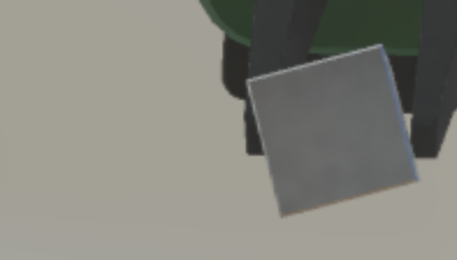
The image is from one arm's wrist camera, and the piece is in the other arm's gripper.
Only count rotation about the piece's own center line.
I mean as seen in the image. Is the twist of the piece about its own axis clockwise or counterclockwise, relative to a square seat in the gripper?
Counterclockwise
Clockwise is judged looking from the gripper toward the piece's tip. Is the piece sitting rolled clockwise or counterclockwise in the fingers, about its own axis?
Clockwise
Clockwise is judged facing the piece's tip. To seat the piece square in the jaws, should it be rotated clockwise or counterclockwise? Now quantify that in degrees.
Clockwise, 16°
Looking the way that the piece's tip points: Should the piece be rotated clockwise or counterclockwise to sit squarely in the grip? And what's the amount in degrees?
Counterclockwise, 16°
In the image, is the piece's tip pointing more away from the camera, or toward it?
Toward
